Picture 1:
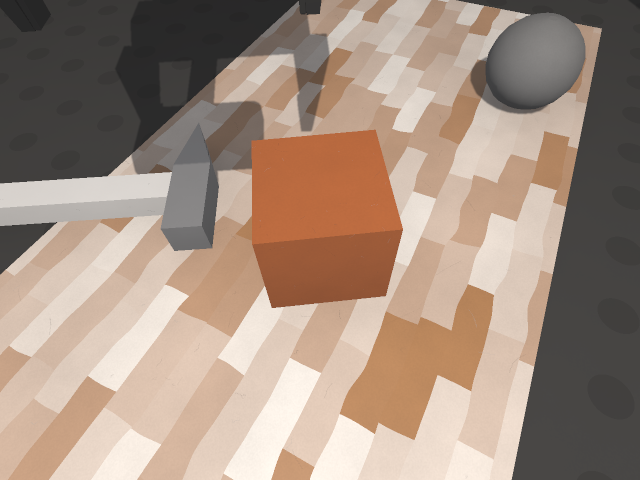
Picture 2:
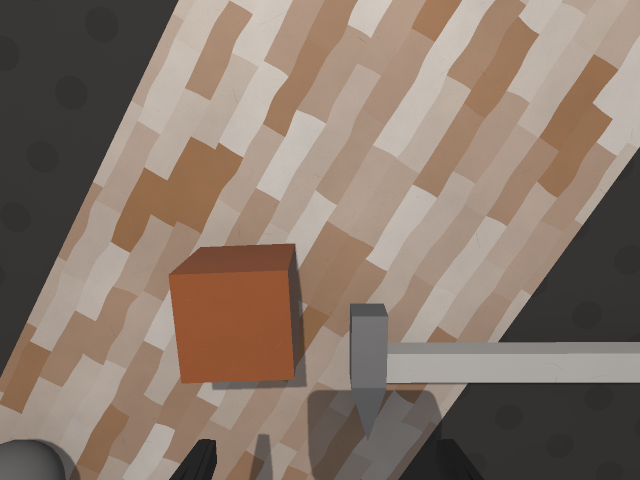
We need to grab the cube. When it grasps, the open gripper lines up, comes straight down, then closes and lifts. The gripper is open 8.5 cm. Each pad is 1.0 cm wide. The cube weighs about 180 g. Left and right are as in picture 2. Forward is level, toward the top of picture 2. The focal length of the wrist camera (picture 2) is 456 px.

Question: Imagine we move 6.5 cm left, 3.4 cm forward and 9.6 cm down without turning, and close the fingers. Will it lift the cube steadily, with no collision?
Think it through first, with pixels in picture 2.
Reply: Open fingertips: (140, 288) and (287, 288)
Their height above the table: 2.1 cm
Way in: a finger hits the cube at (282, 321).
Answer: No
